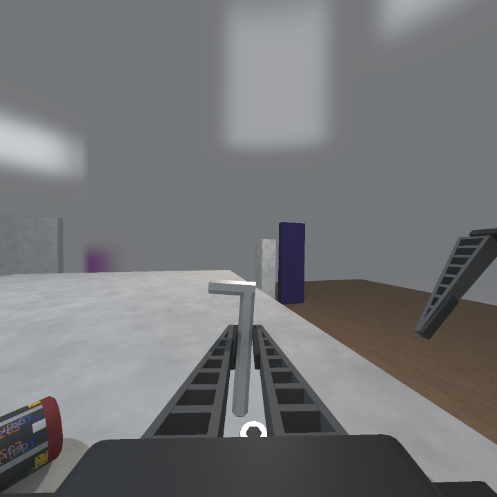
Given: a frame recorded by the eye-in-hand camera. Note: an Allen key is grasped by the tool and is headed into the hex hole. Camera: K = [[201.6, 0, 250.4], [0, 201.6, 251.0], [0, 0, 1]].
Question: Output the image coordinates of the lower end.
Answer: (239, 413)
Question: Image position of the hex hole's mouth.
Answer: (253, 432)
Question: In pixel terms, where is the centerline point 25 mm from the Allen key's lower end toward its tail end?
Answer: (242, 365)
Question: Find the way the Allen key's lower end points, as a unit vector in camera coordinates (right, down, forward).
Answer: [-0.07, 0.98, -0.19]
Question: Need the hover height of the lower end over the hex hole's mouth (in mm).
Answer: 11.1
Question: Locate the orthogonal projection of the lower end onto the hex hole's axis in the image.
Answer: (254, 413)
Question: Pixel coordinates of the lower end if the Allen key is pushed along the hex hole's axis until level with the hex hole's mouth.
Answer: (239, 432)
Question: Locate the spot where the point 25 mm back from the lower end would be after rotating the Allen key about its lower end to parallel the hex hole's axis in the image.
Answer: (240, 369)
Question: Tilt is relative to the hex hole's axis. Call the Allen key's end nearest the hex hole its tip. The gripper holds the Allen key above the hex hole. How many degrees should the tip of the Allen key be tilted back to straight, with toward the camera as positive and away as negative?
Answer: -12.4°
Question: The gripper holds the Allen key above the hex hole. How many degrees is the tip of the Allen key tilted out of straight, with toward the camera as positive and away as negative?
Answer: +12.4°
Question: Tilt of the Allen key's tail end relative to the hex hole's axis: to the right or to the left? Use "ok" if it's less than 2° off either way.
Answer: Right
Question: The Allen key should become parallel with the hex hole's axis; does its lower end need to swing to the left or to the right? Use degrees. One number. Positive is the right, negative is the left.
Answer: 3.3
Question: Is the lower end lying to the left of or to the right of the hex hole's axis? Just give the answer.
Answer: Left
